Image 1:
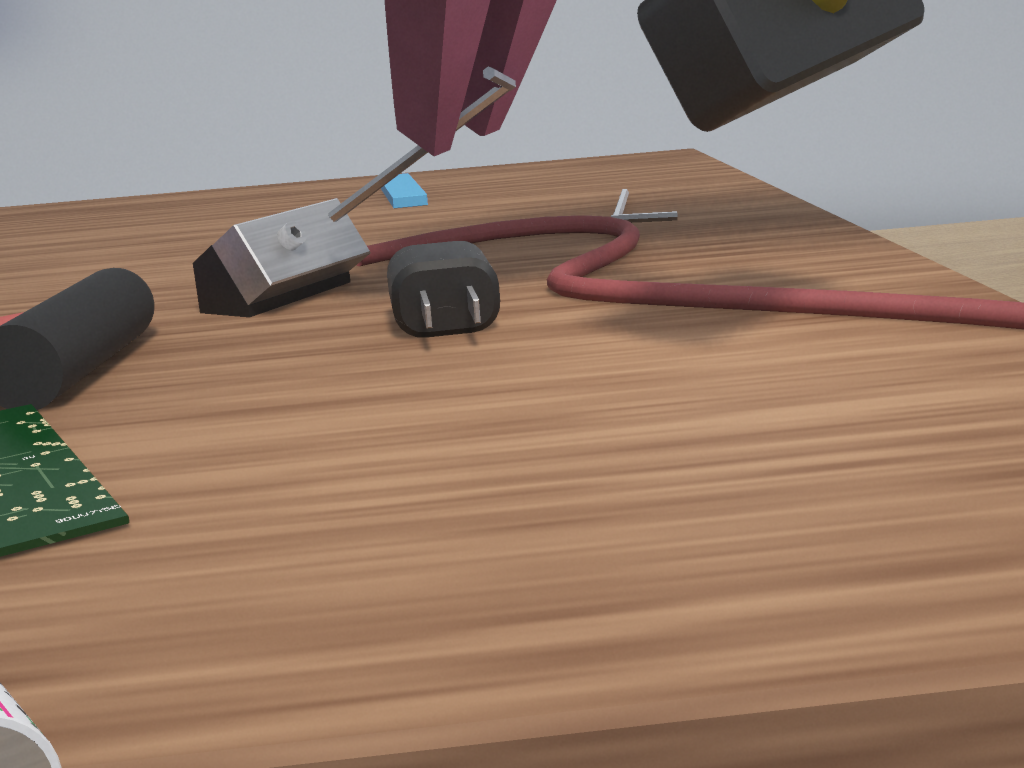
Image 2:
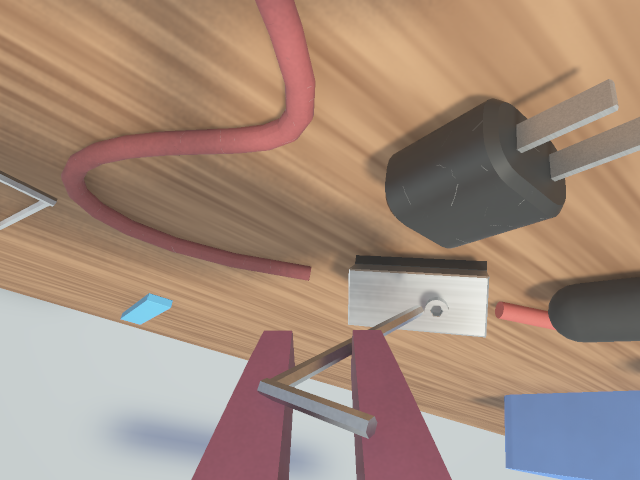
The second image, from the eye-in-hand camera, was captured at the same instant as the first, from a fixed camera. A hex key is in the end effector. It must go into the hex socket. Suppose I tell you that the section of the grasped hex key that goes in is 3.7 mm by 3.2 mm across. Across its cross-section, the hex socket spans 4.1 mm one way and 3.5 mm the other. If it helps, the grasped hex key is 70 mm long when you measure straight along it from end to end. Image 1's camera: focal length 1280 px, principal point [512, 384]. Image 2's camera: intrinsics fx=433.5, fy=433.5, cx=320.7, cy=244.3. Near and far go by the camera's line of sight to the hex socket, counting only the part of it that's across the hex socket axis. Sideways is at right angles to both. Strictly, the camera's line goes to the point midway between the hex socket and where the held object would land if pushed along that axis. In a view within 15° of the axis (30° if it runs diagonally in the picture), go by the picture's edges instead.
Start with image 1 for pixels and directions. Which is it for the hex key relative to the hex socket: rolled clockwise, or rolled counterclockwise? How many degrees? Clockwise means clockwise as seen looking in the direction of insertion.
Counterclockwise, 1°
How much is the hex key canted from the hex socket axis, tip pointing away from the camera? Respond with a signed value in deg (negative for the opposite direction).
-22
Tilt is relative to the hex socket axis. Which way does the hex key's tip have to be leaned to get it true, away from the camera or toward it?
Away
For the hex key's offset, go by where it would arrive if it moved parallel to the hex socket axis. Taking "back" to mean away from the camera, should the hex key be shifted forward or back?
forward
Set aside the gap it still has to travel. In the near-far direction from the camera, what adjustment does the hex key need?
Move it nearer the camera.
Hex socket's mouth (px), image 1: [296, 232]
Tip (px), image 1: [331, 218]
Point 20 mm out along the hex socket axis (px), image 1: [334, 197]
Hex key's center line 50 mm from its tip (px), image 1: [459, 120]
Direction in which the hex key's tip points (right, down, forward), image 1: [-0.80, 0.55, 0.25]
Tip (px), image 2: [419, 310]
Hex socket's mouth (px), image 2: [436, 311]
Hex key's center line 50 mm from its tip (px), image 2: [325, 359]
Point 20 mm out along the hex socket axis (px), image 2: [434, 327]
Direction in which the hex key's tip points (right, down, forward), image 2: [0.62, -0.12, 0.78]
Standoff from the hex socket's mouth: 11 mm
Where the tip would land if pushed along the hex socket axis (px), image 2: [421, 302]
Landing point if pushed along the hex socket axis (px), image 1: [311, 235]
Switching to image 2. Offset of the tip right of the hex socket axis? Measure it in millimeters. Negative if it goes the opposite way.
-5
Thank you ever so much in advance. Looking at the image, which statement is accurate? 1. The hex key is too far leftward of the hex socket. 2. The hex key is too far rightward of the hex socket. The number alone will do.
1
